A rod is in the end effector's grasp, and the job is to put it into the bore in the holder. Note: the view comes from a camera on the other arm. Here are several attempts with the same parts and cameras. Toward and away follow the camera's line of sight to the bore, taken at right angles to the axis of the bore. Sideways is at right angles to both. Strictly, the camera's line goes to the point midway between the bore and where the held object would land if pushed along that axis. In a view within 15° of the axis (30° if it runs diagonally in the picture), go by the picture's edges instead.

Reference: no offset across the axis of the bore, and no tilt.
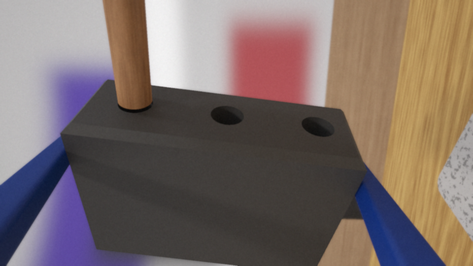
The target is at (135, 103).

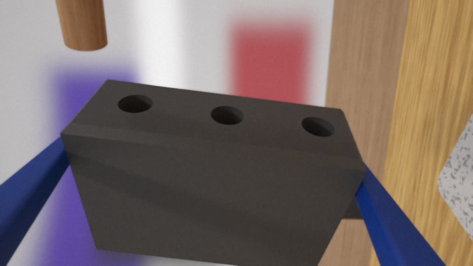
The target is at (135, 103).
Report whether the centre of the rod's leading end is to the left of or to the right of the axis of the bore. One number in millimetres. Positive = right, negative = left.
-11
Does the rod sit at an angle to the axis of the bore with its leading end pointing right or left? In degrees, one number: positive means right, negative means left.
-2
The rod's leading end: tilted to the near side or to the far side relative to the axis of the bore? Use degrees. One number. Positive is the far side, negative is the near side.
3
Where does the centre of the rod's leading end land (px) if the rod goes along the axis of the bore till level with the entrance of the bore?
(99, 108)

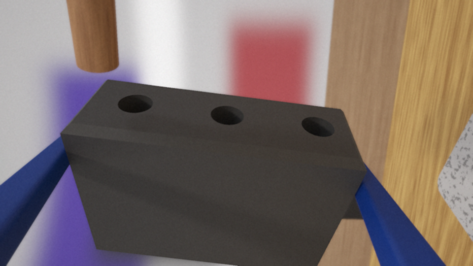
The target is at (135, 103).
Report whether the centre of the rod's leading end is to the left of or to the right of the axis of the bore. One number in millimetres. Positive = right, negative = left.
-8
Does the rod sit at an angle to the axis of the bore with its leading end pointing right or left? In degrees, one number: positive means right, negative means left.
-4
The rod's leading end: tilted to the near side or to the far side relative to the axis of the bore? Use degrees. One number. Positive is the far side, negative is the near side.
2
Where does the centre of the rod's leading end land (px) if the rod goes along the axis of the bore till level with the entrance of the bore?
(107, 114)

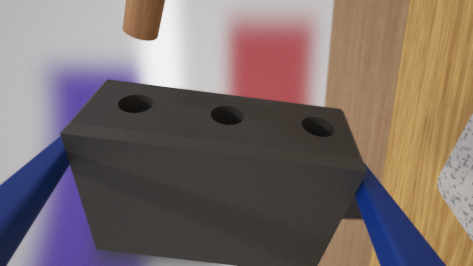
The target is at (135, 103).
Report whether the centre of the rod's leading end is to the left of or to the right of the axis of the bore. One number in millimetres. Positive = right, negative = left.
4
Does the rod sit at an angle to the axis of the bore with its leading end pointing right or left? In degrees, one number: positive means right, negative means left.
-13
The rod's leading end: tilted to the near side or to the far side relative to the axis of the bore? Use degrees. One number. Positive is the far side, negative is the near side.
5
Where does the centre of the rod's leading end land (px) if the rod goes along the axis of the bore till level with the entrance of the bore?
(145, 88)

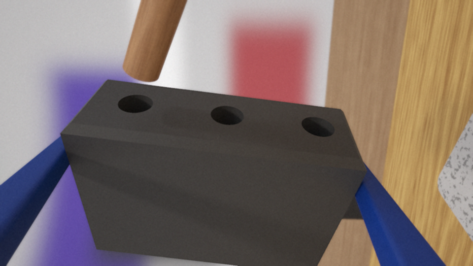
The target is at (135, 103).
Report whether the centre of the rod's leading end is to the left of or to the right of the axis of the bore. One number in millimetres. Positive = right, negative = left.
3
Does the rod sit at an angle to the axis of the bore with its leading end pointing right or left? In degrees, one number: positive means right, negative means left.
-19
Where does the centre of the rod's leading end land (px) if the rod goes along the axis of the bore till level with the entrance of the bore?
(144, 109)
